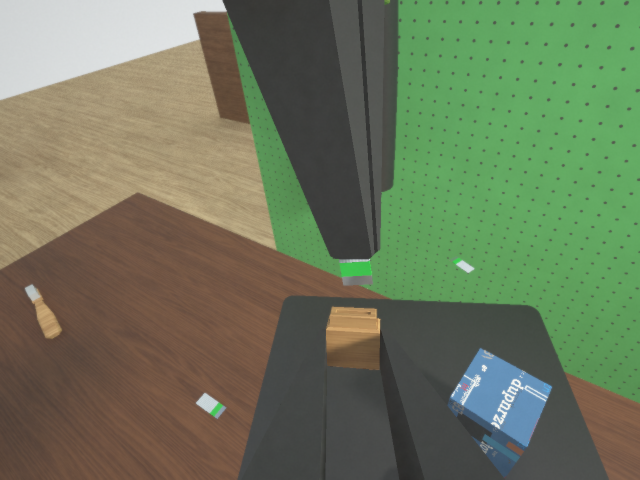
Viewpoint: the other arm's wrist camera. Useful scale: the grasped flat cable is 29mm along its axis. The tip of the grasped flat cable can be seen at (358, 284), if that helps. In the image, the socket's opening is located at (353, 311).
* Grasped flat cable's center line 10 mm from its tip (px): (354, 261)
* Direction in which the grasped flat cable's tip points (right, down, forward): [0.18, 0.93, 0.32]
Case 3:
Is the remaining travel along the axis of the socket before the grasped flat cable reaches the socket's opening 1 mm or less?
No
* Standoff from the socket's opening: 8 mm
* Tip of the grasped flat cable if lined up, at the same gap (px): (353, 293)
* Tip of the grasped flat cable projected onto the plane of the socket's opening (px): (358, 301)
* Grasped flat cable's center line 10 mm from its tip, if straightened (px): (358, 261)
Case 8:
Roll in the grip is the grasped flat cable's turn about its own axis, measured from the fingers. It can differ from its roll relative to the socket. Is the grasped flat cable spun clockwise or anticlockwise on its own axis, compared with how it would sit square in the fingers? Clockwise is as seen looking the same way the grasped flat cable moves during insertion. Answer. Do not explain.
Anticlockwise
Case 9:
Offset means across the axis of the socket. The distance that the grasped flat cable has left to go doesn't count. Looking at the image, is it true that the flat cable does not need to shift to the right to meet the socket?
Yes
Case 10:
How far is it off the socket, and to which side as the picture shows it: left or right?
2 mm to the right
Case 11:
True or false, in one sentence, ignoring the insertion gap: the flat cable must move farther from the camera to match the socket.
False, it must not move farther from the camera.
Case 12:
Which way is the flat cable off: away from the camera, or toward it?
away
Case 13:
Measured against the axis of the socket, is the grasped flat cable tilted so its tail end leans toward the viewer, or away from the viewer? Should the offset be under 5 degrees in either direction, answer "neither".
neither
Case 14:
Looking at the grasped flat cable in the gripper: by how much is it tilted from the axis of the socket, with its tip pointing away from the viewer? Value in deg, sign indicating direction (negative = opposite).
-1
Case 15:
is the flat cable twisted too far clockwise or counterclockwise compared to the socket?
clockwise
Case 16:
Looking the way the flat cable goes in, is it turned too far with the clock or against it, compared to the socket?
With it
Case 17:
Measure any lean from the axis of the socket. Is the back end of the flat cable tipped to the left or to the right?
left
